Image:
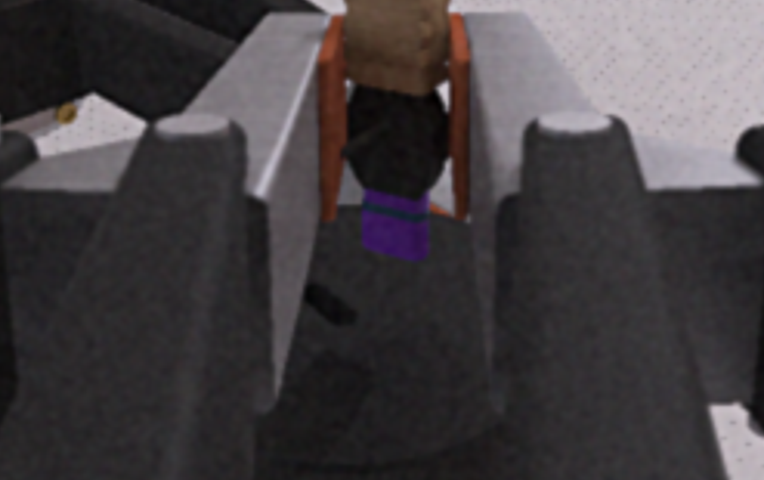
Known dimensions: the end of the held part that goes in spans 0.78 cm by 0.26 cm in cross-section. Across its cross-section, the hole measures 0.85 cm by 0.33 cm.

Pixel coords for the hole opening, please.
(328, 303)

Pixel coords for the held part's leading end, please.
(395, 250)

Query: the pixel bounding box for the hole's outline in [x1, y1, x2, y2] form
[300, 283, 357, 325]

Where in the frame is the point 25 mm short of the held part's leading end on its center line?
(397, 32)

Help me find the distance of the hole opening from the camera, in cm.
14.1 cm

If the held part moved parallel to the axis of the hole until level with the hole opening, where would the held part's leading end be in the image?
(395, 294)

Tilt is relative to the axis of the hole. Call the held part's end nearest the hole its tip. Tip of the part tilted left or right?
Left

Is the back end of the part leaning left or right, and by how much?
Right, 2°

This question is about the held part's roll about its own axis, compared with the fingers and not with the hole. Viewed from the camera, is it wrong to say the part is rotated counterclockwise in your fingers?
Yes

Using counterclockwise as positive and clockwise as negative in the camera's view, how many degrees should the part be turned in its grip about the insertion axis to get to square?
+29°

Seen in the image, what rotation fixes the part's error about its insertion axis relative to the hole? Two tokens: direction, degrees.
clockwise 22

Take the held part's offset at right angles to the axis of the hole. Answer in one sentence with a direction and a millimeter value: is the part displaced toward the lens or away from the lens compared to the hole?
It is displaced 1.4 mm away from the lens.

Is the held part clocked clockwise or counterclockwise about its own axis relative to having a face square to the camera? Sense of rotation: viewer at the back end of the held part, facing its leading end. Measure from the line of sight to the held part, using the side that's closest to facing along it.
clockwise

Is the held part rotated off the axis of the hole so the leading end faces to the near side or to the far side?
near side

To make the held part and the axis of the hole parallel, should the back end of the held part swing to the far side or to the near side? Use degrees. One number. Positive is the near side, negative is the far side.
10
